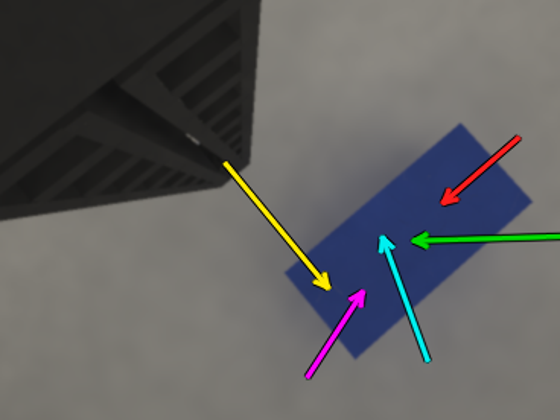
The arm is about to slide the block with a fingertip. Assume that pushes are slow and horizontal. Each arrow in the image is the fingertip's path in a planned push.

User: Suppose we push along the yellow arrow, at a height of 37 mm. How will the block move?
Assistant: It slides, and turns counterclockwise by about 20° (seen from above).
